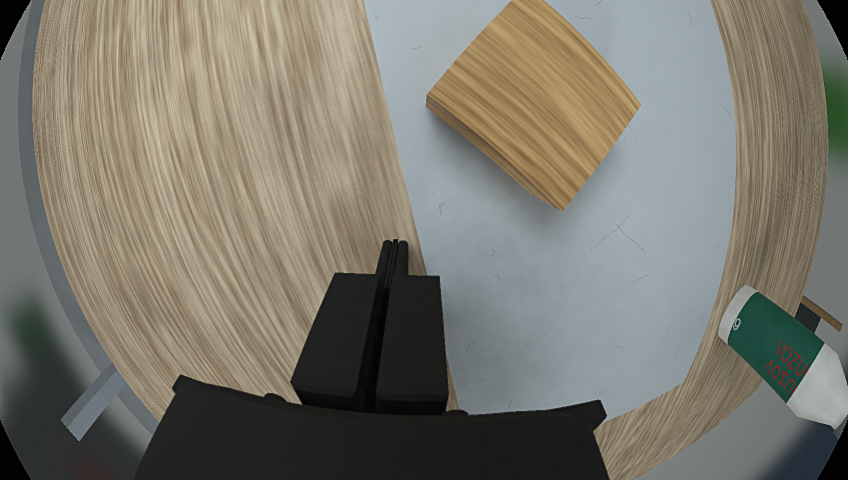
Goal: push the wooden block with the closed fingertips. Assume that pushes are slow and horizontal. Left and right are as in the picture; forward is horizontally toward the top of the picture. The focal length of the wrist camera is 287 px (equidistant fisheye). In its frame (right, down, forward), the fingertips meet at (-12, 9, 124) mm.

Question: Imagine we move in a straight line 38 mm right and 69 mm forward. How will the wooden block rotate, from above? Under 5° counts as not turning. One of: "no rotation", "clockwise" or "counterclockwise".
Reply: clockwise

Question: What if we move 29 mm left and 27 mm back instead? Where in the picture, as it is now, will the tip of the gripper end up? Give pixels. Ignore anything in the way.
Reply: (340, 311)

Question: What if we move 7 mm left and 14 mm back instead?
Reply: (382, 289)

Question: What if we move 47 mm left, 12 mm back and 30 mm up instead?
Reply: (274, 318)
